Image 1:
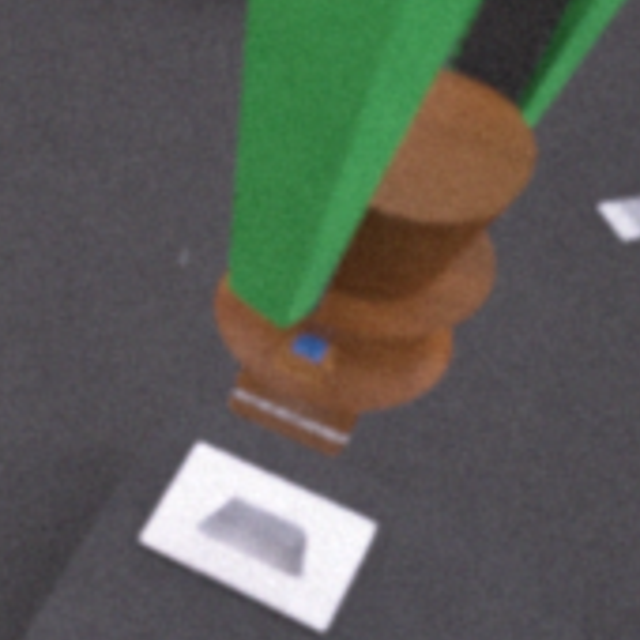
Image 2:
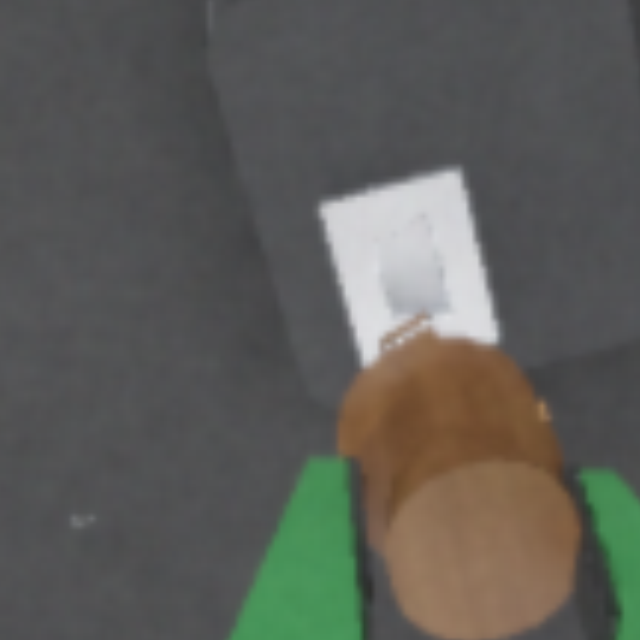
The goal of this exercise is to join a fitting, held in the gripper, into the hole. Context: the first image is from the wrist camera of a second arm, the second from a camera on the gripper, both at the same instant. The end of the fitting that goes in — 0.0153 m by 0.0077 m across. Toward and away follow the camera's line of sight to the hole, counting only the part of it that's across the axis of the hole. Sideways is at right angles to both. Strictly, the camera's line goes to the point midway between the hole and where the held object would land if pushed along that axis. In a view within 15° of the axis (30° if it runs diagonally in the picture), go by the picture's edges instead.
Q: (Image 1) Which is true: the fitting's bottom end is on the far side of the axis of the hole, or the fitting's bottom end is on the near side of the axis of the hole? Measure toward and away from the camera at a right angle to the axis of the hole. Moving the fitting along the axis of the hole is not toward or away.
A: Far side
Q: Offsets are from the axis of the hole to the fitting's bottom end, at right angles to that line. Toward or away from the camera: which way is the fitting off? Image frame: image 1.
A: Away from the camera
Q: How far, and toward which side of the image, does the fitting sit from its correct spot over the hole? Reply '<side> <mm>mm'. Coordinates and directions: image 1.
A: left 2mm
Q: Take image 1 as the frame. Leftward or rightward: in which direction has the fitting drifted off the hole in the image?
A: Leftward
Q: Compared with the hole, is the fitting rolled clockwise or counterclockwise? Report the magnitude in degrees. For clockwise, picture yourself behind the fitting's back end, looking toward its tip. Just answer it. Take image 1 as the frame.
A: 0.0°
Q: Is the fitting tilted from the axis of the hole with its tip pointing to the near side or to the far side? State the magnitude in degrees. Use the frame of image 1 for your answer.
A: Far side, 3.3°
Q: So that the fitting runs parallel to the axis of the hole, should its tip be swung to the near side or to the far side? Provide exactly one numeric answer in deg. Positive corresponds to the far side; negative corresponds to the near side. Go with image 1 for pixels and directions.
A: -3.3
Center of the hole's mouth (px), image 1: [258, 532]
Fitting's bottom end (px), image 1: [292, 414]
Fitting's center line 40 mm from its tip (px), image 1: [386, 191]
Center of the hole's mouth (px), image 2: [411, 275]
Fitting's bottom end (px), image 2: [413, 365]
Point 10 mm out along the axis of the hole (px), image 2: [419, 303]
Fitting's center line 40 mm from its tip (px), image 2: [472, 518]
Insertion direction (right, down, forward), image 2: [-0.10, -0.49, 0.87]
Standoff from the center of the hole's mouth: 23 mm
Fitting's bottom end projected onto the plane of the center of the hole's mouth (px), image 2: [395, 295]
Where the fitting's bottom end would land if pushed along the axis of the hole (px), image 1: [250, 509]
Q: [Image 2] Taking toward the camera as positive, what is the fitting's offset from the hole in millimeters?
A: -3 mm
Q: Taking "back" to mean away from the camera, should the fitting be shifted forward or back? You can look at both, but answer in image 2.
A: forward
